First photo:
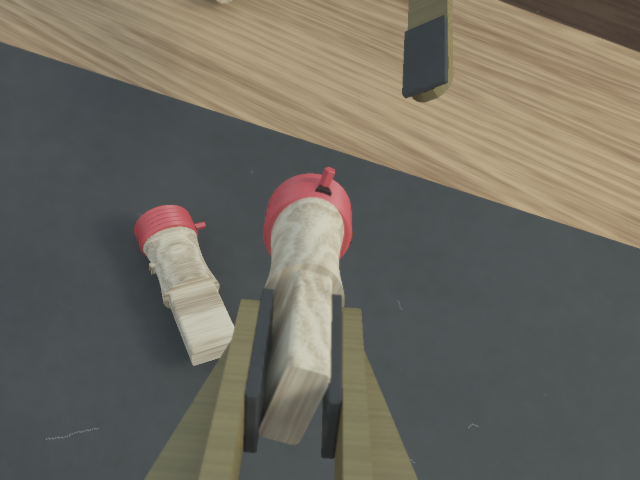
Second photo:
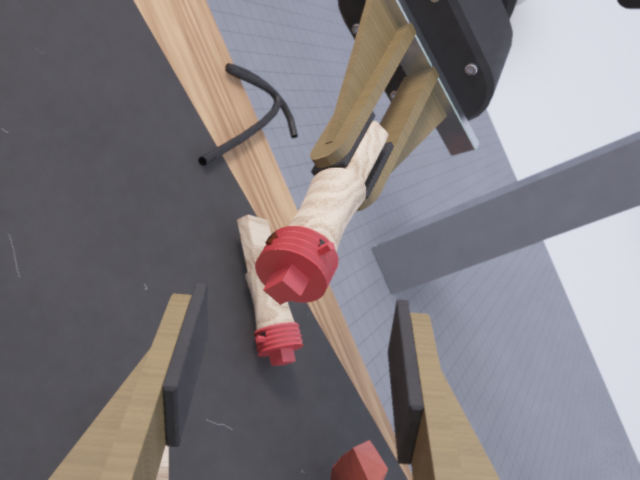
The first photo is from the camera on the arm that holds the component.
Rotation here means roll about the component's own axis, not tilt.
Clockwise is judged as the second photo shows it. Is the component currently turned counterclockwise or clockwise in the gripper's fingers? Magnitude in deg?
counterclockwise, 15°
